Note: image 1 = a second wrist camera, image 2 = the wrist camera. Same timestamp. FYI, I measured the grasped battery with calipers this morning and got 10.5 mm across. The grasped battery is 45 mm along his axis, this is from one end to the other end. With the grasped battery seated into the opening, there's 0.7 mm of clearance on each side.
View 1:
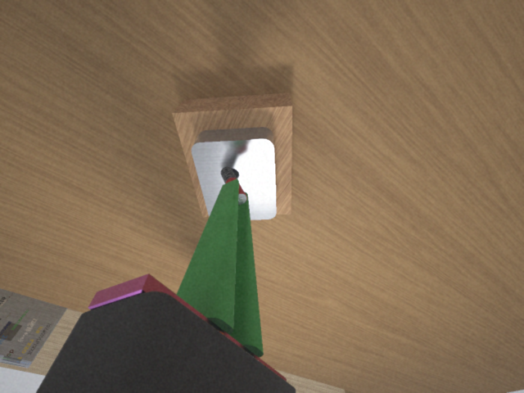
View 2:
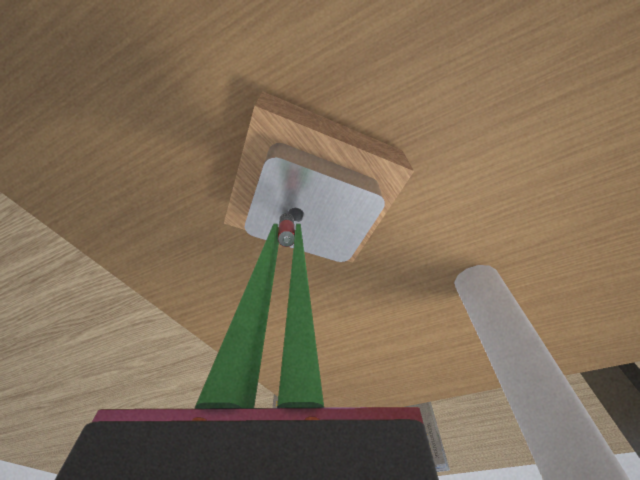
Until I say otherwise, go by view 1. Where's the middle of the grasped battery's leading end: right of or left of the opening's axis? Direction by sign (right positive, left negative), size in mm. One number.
-5.5
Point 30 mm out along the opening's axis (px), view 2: [293, 241]
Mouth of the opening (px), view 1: [232, 174]

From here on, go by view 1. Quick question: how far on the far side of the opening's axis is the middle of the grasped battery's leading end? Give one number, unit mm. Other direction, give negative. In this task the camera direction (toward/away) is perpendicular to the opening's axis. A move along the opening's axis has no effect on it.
-3.7
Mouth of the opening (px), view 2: [295, 215]
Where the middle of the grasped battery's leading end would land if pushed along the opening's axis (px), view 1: [227, 169]
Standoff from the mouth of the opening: 3.8 mm
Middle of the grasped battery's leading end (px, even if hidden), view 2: [286, 219]

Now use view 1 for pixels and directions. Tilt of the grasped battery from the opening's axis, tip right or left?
Left
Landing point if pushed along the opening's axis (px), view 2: [287, 216]
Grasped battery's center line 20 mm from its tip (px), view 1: [232, 183]

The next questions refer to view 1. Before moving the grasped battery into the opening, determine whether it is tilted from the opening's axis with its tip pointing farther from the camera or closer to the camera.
Farther

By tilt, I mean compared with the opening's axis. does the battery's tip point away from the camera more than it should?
yes
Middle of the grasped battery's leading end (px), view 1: [226, 172]

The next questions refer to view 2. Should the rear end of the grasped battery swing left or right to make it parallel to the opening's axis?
Left

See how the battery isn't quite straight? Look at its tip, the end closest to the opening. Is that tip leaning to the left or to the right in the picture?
Left
